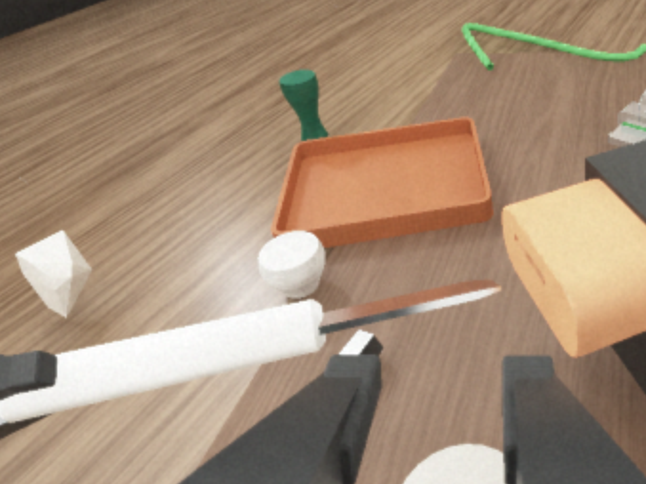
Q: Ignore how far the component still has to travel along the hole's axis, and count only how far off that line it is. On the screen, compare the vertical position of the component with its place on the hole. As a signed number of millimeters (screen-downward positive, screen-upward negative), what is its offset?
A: +4.6 mm

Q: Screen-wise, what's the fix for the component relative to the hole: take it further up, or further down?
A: Take it further up on the screen.

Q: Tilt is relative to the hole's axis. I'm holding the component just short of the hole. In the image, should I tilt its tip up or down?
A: Up

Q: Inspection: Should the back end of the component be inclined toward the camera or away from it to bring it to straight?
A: The back end should be inclined 2° toward the camera.
